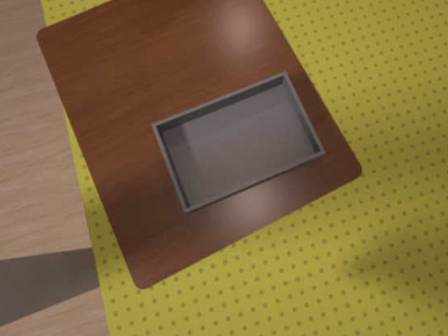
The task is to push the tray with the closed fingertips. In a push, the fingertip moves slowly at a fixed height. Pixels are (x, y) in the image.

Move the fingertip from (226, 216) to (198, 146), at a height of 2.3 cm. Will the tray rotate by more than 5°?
Yes
